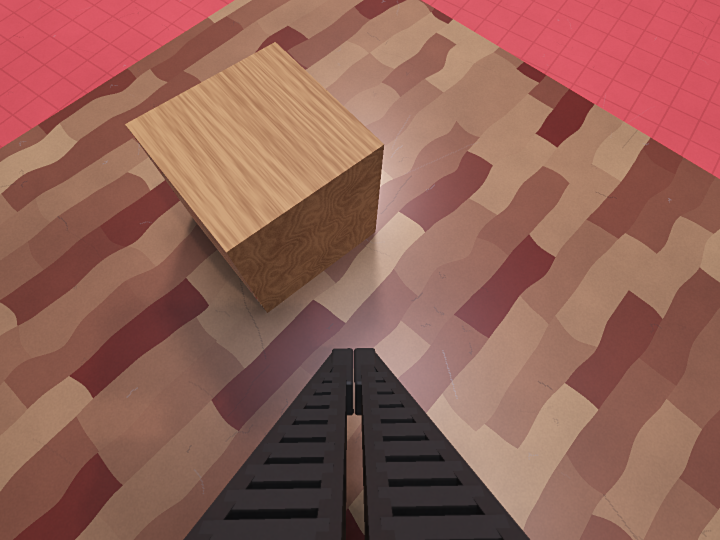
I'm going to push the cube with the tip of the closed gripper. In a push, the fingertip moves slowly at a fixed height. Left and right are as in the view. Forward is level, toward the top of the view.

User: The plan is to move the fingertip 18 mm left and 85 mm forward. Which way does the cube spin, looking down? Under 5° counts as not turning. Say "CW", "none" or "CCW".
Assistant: CCW
